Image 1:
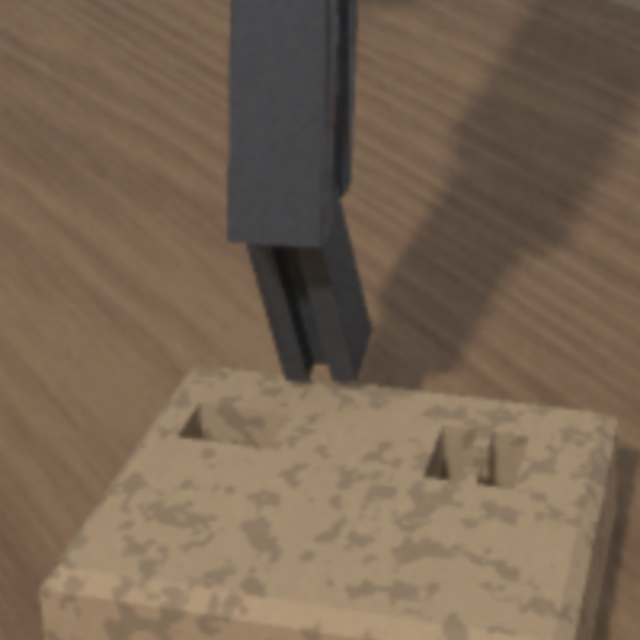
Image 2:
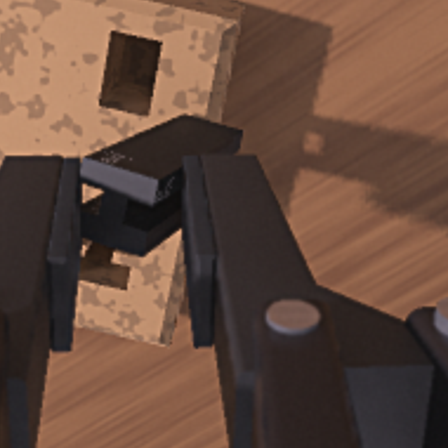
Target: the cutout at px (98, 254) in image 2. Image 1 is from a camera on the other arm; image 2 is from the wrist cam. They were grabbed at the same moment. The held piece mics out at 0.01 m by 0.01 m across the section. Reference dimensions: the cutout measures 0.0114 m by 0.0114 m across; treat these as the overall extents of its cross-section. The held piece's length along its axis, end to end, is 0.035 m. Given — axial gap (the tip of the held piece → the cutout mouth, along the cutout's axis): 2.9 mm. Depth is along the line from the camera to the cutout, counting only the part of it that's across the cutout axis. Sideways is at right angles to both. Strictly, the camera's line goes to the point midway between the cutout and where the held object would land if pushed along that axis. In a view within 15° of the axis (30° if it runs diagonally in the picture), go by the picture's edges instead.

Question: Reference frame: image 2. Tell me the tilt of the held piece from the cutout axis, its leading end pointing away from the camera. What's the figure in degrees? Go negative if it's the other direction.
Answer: 3

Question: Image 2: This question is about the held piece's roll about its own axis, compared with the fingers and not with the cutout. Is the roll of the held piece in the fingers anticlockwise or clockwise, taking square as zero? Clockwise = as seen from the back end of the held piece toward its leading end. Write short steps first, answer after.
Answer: Across its leading end, its midline runs from [200, 182] to [213, 122]
Square in the fingers, that would run from [206, 183] to [207, 120]
So it's rolled about 12° clockwise
Answer: Clockwise

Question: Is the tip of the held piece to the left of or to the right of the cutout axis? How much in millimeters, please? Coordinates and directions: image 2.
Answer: Right, 9.4 mm

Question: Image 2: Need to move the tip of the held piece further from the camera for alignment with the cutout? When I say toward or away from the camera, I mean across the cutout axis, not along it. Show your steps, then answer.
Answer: Image 2: leading end at [207, 152], cutout at [98, 254]
Image 1: leading end at [329, 355], cutout at [477, 456]
Let g be the gap along the axis, d the offset away from image 2's camera, and s the offset to the right in image 2
s ≈ 9.4 mm
In image 2 it looks -21.4 mm out along the axis: 0.5 g + 0.87 d - 0.05 s = -21.4
In image 1 it looks 13.0 mm out along the axis: 0.82 g - 0.22 d + 0.52 s = 13.0
Solving: g = 3.0 mm, d = -25.8 mm
Answer: Yes

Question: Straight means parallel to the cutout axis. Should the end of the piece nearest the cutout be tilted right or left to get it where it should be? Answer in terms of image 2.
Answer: left

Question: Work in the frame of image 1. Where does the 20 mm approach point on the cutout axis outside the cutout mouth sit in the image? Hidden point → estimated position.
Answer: [477, 314]

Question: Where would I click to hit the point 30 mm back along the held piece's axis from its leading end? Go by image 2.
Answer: [129, 197]

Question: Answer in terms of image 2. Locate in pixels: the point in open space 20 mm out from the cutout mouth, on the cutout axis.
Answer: [68, 315]

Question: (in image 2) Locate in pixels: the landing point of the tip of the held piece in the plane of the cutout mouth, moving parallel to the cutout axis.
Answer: [209, 146]

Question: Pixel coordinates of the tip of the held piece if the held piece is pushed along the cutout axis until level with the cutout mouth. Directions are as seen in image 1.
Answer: [330, 374]

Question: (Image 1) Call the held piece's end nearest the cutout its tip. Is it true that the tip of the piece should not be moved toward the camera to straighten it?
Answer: No

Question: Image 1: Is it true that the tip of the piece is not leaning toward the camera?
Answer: Yes
